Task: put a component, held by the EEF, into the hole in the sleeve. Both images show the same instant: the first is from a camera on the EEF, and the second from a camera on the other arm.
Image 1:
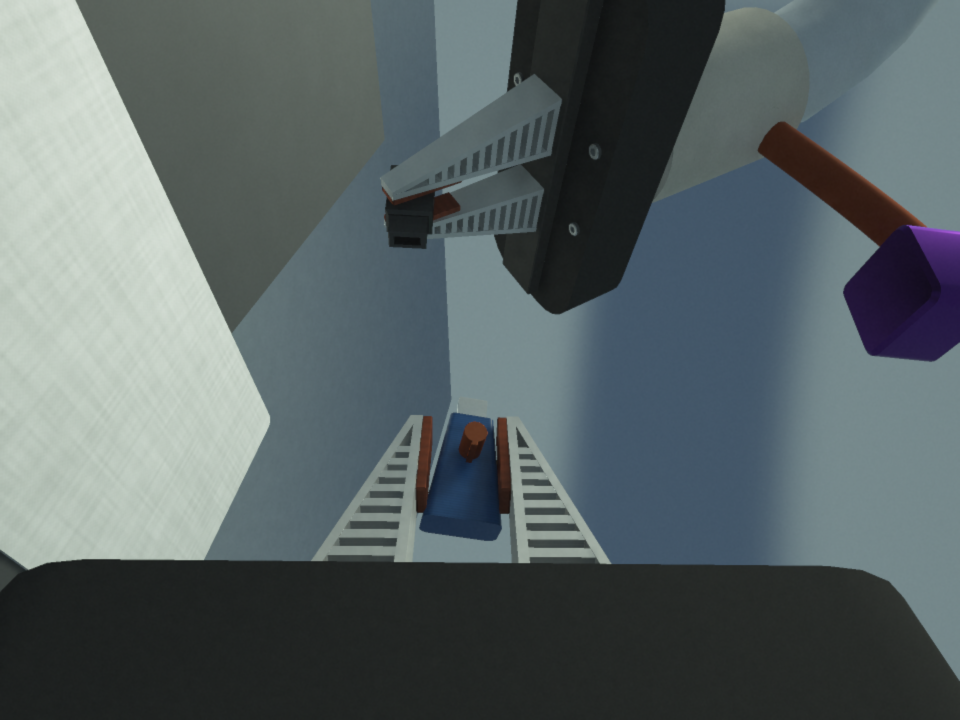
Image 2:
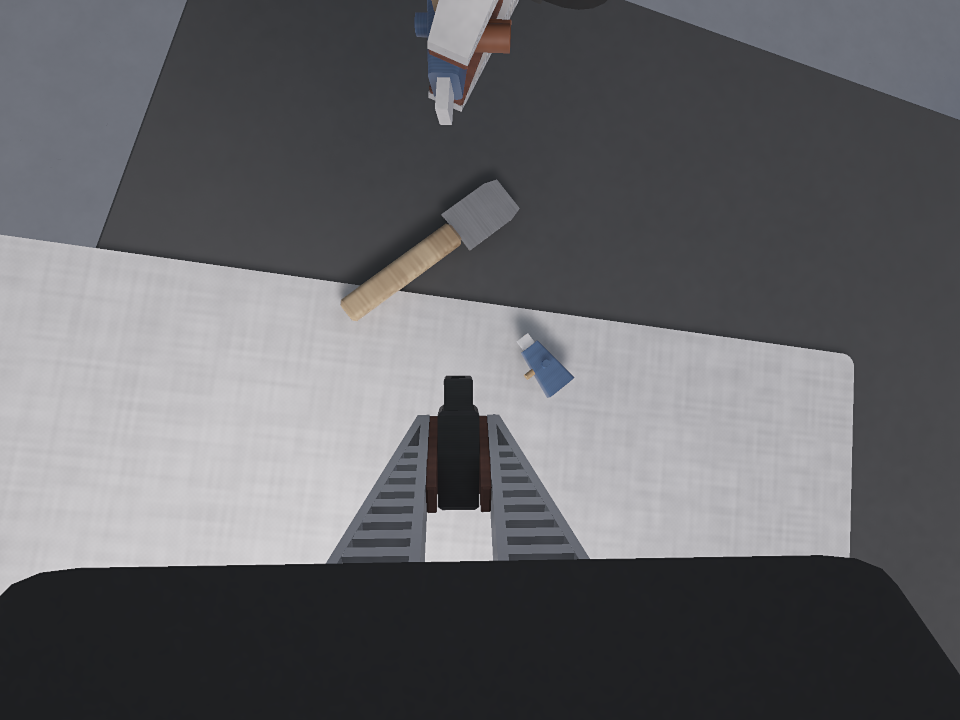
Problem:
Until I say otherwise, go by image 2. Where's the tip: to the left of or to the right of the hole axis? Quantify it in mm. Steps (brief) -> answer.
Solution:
Tip at (443, 117), hole at (458, 376)
Gap along the axis ≈ 55.8 mm
Pushed straight in, it lands at (444, 384)
Its miss has a component of 13.4 px left
Scale that way ≈ 4.36 px/mm
Offset = 13.4 / 4.36 = 3.1 mm
Answer: Left, 3.1 mm

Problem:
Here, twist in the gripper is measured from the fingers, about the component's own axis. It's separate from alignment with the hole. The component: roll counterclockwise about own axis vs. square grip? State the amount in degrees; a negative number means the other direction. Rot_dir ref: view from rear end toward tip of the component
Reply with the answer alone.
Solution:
-9

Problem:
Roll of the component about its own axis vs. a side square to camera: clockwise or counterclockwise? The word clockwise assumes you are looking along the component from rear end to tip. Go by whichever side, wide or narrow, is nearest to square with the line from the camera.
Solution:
Clockwise

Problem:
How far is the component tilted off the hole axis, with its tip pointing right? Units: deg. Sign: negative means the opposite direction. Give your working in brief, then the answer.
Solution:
Tip at (443, 117)
10 mm back along its center line: (446, 70)
If it were straight, that would be at (443, 68)
The difference has a component of 3.5 px right
At about 4.81 px/mm, that's 3.5 / 4.81 = 0.7 mm
Its rear end leans asin(0.7 / 10) = 4° that way, so its tip points left
Answer: -4

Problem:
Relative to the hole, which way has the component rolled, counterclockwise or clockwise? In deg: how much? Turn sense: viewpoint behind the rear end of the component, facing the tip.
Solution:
Clockwise, 6°

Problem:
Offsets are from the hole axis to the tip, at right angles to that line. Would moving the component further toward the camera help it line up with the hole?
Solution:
No

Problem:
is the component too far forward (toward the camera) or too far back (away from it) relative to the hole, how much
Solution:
too far forward, 21.3 mm
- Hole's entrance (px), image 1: (407, 241)
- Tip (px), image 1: (472, 401)
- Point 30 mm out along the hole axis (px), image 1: (399, 315)
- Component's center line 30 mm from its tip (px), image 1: (462, 504)
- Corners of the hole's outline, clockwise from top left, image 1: (393, 236), (420, 237), (420, 245), (394, 244)
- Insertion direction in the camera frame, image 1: [0.00, -0.82, 0.57]
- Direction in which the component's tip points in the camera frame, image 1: [0.07, -0.77, 0.63]
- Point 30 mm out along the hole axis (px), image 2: (457, 255)
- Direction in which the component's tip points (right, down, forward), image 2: [-0.07, 1.00, -0.04]
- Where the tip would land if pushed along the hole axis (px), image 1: (474, 251)
